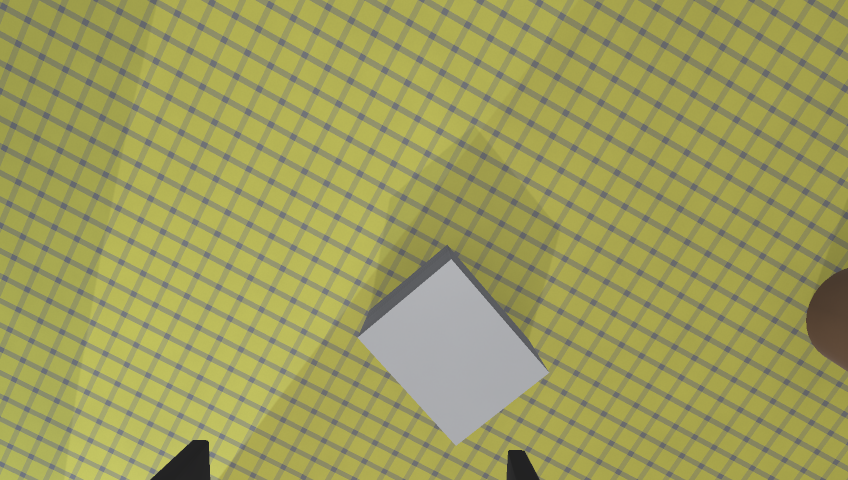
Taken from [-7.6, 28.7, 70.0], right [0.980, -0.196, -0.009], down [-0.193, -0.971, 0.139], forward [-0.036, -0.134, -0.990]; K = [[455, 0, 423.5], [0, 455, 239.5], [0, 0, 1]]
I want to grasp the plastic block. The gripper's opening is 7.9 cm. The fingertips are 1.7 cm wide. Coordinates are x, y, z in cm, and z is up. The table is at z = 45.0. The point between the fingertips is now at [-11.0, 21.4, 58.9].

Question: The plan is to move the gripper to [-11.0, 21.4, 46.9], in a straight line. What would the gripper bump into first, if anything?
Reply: The plastic block

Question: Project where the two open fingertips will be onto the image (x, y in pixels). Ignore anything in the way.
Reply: [317, 324] and [467, 329]

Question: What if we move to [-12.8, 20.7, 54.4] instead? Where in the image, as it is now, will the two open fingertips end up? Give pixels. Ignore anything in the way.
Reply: [222, 416] and [438, 423]

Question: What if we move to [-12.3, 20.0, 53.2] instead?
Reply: [254, 415] and [454, 421]

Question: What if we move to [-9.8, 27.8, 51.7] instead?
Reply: [280, 205] and [476, 211]

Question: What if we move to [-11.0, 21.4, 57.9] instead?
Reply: [225, 448] and [500, 457]

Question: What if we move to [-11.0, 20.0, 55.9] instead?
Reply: [262, 448] and [498, 456]
